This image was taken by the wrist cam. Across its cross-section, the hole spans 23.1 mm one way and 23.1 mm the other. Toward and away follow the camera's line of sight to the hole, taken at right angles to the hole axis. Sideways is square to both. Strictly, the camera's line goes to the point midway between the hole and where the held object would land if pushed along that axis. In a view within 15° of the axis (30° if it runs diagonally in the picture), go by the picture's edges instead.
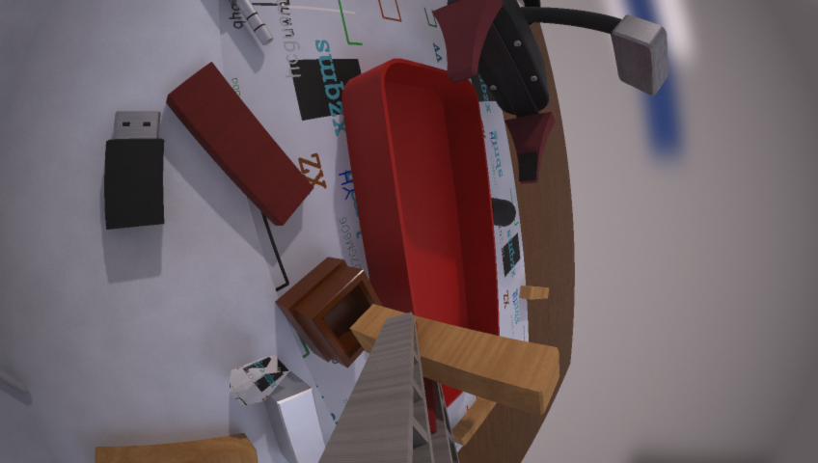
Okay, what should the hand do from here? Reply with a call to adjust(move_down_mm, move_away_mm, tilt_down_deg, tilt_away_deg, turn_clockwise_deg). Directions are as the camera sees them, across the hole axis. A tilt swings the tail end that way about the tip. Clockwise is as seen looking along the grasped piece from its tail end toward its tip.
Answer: adjust(-1.1, -1.7, 0, 0, 0)

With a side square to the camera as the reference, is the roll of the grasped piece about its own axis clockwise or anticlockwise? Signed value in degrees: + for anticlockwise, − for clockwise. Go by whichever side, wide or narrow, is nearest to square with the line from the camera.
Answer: -29

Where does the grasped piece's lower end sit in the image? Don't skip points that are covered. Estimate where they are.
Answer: [368, 327]

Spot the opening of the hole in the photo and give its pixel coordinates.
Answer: [355, 320]

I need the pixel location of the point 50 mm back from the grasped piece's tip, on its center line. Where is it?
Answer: [466, 360]

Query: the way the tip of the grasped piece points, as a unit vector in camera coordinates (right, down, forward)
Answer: [-0.75, -0.03, 0.66]

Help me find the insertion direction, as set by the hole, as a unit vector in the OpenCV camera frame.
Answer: [-0.75, -0.03, 0.66]

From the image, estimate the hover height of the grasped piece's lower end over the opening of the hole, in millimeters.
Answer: 7.6 mm

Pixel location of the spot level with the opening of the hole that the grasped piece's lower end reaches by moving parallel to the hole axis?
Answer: [357, 323]
